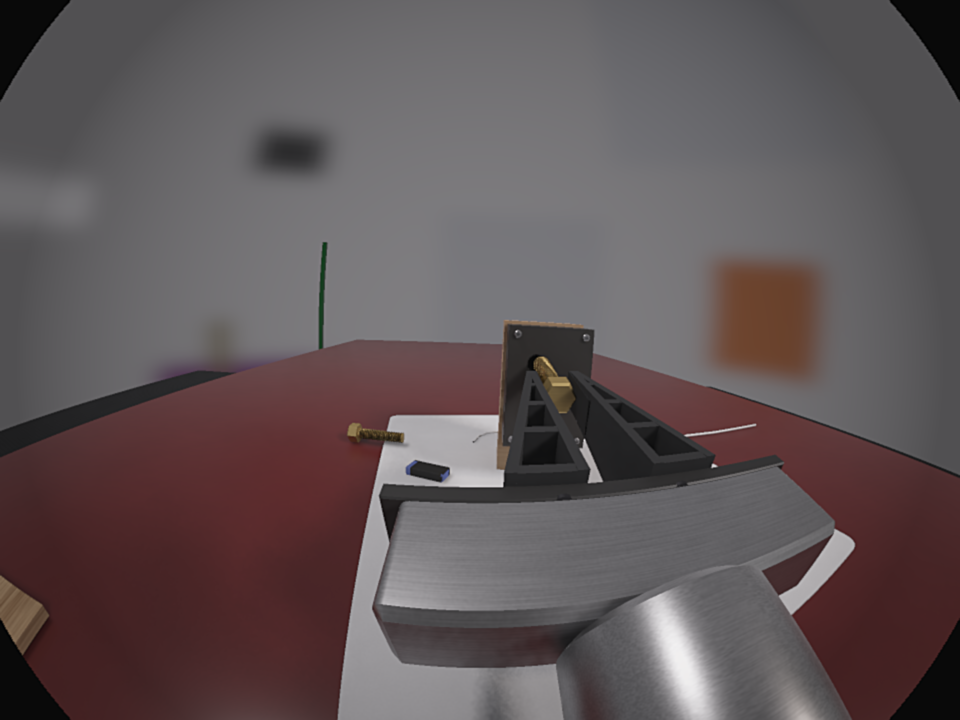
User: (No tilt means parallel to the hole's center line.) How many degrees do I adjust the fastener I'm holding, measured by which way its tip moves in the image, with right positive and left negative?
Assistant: 3°
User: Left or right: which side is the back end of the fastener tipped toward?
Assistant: Right
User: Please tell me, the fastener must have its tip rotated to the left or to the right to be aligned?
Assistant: To the right.
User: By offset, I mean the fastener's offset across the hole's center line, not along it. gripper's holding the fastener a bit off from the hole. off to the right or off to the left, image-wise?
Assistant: to the right
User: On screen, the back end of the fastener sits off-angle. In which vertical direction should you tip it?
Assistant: Up
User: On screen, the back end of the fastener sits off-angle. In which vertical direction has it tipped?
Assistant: Down
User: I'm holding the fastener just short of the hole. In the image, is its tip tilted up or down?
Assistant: Up
